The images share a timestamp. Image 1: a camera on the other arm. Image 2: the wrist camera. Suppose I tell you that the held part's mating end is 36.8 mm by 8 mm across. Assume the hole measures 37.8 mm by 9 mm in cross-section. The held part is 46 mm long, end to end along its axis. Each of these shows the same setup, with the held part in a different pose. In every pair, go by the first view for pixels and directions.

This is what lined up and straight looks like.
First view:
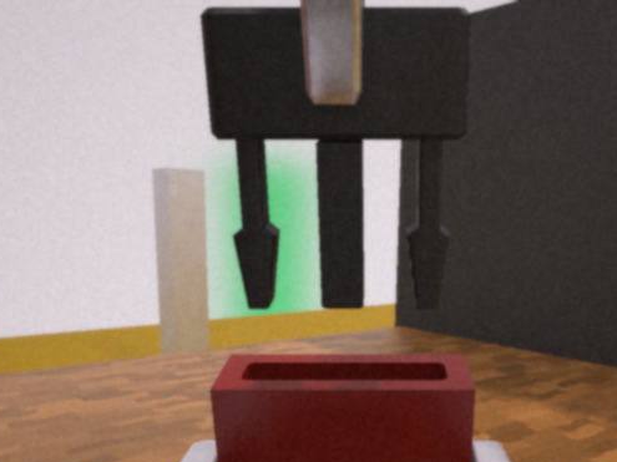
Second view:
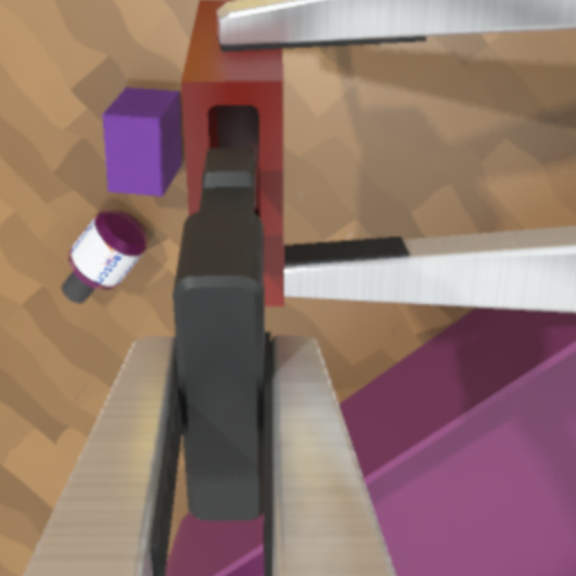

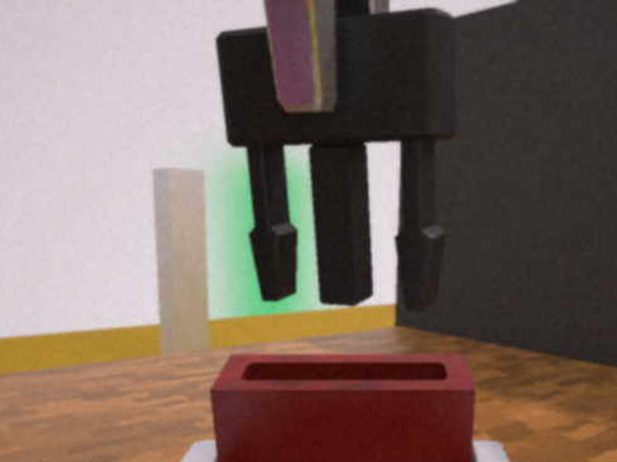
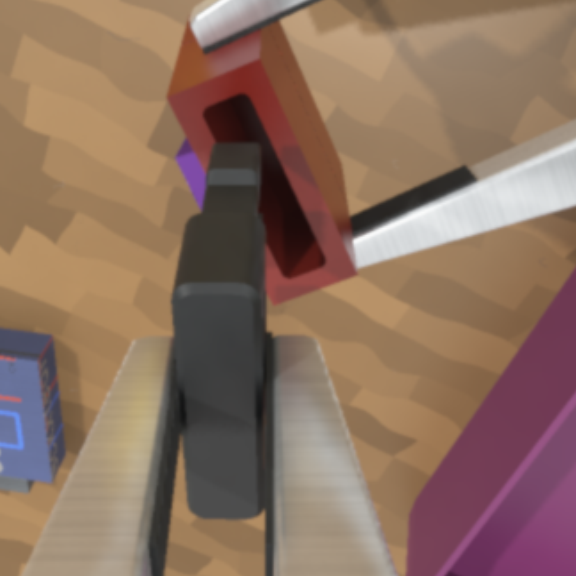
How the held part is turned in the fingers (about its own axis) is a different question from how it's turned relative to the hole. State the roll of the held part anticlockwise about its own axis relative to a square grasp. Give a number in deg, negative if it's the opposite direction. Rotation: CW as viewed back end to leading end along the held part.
0

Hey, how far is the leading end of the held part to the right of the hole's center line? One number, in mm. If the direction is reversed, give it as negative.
+0.6

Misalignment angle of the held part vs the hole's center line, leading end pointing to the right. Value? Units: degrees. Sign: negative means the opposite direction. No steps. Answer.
+2

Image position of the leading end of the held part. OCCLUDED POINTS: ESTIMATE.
x=347, y=300

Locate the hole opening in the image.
x=345, y=371

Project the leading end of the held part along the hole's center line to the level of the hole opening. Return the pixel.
x=348, y=361

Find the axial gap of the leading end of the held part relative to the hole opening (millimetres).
12.2 mm

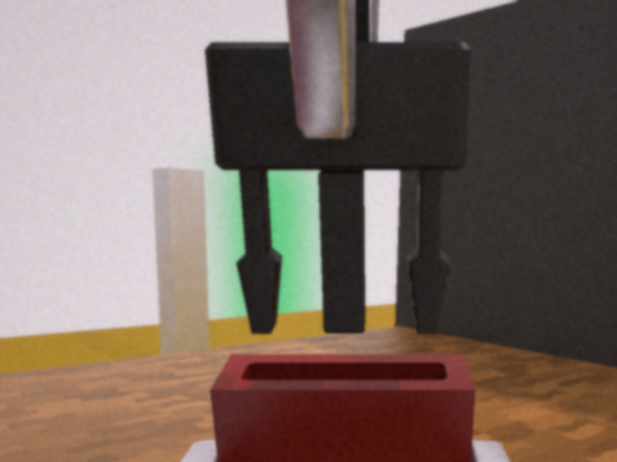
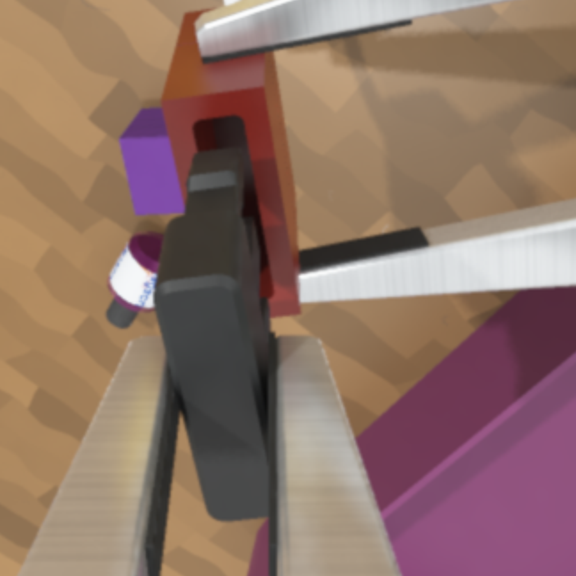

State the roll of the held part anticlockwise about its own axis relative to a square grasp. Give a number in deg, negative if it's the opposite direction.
+8

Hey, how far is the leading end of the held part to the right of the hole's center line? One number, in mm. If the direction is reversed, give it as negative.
+0.2

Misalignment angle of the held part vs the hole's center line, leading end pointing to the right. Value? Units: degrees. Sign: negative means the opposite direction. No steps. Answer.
0

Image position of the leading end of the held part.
x=345, y=327

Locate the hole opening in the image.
x=345, y=371

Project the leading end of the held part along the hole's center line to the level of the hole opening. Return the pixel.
x=346, y=371

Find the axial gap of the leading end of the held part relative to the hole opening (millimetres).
8.6 mm

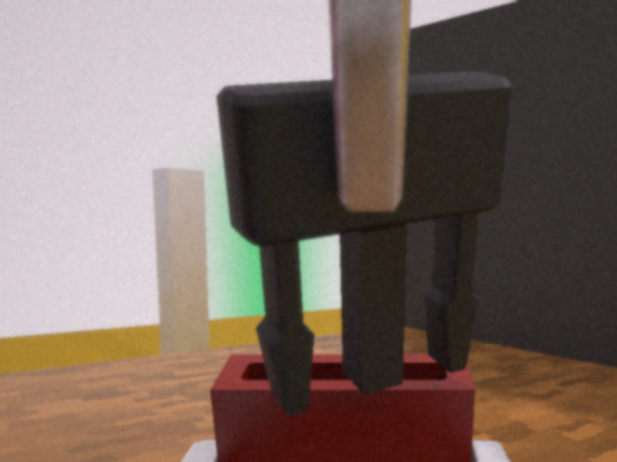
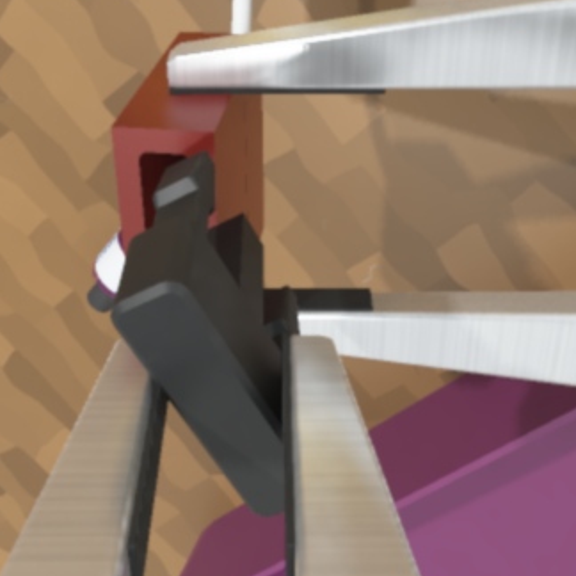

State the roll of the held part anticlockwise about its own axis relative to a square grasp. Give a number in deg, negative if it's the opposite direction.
+27

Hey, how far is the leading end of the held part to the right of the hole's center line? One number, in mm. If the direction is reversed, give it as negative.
+4.8

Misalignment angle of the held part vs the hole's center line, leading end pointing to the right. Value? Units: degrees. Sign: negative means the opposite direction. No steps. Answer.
0

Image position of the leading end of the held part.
x=372, y=380

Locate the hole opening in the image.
x=345, y=371

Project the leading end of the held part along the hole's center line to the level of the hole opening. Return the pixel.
x=372, y=397

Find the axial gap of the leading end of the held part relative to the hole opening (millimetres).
3.2 mm

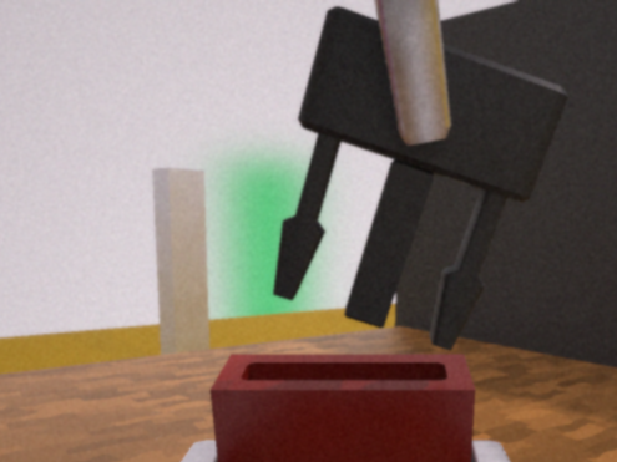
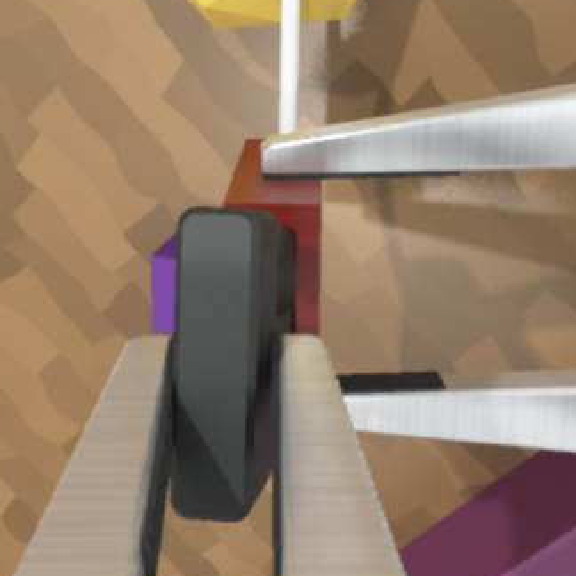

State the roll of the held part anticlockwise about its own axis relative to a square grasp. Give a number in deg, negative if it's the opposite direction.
-2

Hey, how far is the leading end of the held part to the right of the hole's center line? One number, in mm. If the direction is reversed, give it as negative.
+3.5

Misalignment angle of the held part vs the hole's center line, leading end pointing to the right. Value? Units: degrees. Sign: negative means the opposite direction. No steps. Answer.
-18

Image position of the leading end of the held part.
x=363, y=318

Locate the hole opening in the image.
x=345, y=371

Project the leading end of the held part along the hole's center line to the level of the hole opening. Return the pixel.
x=364, y=371

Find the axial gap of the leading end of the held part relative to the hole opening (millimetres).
10.2 mm

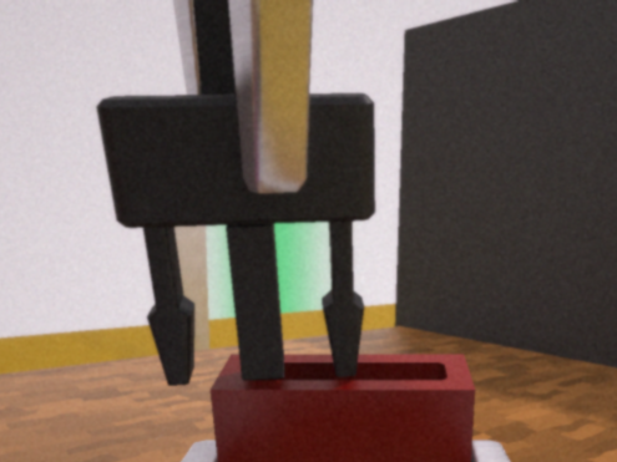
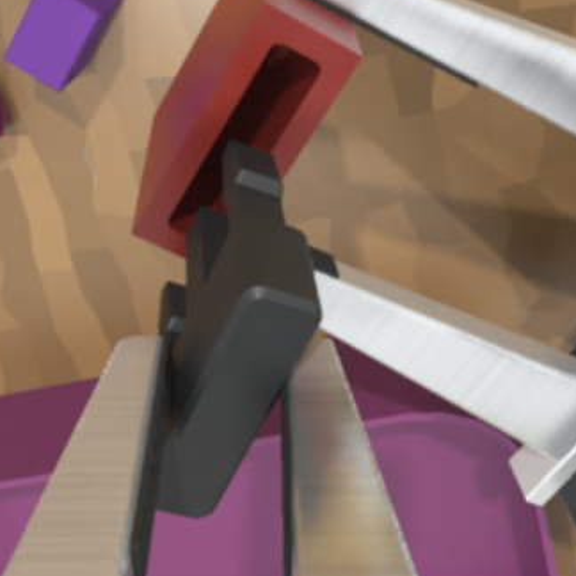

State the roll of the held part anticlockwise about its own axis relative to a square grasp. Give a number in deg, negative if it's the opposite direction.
-24

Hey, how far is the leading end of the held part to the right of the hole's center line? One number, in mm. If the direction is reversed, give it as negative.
-14.9

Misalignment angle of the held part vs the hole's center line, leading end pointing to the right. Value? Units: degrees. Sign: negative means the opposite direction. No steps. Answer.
+1

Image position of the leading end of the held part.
x=264, y=371

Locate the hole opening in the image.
x=345, y=371

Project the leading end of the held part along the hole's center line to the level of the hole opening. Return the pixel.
x=264, y=377

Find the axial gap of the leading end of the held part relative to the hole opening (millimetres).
1.2 mm
